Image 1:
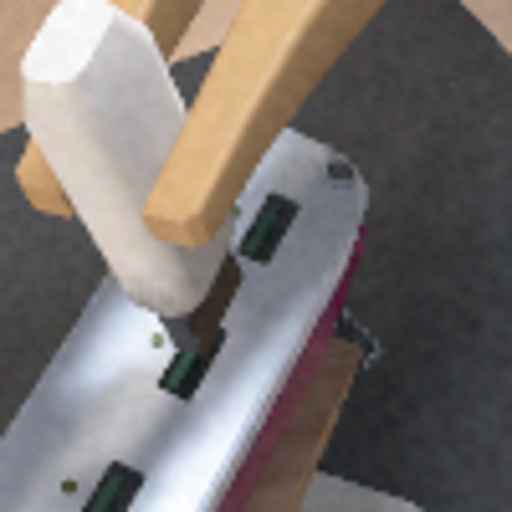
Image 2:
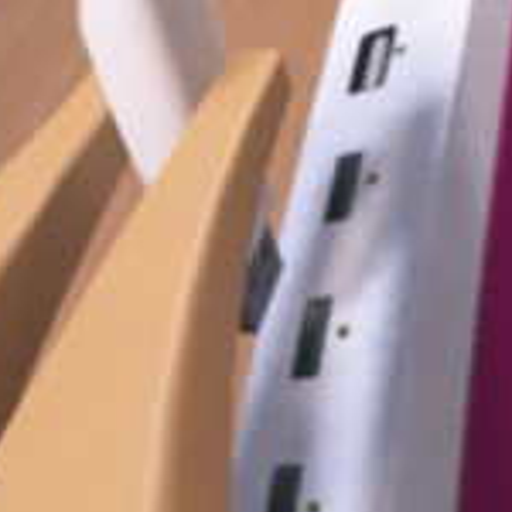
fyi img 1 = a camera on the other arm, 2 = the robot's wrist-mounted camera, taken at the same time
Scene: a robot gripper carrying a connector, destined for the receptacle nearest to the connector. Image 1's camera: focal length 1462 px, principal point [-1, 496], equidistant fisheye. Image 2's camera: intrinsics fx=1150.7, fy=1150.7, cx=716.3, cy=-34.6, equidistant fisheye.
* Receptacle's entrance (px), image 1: [193, 358]
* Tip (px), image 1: [209, 312]
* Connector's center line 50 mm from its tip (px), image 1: [74, 51]
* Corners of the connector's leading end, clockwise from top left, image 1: [213, 268], [245, 276], [205, 357], [173, 348]
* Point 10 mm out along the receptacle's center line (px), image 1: [202, 316]
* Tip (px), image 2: [256, 298]
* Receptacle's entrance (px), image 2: [311, 337]
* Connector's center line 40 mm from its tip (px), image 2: [156, 37]
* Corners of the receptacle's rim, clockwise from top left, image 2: [305, 299], [334, 294], [319, 377], [289, 380]
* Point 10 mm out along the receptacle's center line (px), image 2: [265, 299]
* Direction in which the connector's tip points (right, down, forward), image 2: [0.02, 0.84, 0.54]
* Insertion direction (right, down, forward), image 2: [0.34, 0.68, 0.65]
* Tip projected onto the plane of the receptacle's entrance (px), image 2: [307, 339]
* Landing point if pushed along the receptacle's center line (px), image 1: [199, 358]
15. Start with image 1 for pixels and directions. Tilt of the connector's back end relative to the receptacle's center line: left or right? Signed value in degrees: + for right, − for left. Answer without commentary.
-21
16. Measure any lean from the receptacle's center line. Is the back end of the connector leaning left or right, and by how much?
Left, 21°
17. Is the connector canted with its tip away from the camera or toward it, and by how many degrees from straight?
Tip away from the camera, 6°
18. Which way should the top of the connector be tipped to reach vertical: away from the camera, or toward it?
away
